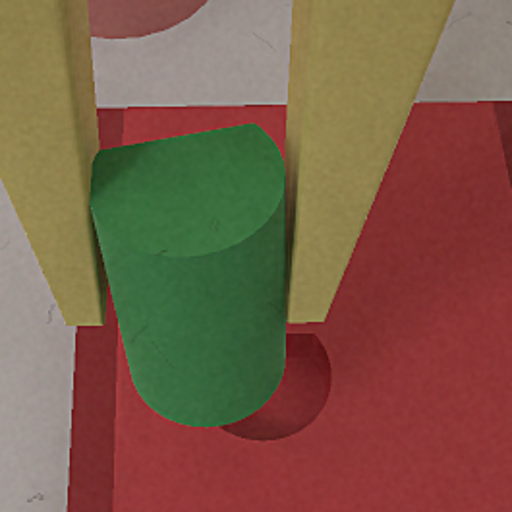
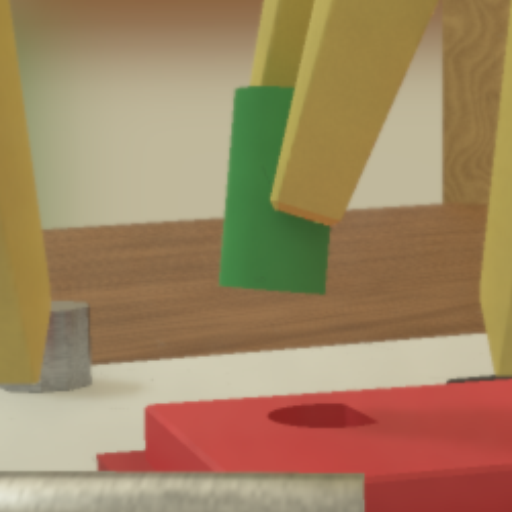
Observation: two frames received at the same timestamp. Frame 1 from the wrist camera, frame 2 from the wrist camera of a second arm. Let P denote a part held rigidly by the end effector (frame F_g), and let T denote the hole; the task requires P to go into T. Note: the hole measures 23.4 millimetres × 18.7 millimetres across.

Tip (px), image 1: (207, 356)
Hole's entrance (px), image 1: (260, 372)
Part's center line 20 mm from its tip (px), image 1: (197, 273)
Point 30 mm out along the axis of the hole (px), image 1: (271, 286)
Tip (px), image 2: (274, 290)
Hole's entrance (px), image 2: (327, 415)
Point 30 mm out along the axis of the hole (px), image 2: (326, 260)
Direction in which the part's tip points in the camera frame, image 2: [-0.08, 1.00, 0.00]
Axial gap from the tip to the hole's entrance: 23.7 mm
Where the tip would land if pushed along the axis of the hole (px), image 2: (276, 409)
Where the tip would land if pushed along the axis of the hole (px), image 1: (206, 417)

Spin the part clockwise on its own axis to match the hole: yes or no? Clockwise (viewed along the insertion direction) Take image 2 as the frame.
Yes

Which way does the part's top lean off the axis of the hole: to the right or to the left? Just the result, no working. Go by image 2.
Right

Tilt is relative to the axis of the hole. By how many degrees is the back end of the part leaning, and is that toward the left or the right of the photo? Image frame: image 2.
5°, toward the right.

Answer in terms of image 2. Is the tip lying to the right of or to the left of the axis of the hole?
Left

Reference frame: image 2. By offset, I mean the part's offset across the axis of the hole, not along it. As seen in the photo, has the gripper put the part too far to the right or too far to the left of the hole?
It has put it too far to the left.

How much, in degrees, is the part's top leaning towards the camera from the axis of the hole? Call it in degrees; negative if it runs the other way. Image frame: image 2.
-6

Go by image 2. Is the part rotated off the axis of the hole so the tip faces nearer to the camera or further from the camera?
Nearer

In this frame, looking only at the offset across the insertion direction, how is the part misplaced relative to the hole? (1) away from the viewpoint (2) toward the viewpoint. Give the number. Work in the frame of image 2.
1

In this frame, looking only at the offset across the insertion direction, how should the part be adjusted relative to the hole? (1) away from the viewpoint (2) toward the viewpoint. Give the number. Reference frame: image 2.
2

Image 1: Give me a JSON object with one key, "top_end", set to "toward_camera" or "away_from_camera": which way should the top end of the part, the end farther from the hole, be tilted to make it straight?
{"top_end": "toward_camera"}

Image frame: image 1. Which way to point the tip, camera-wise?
Away from the camera.
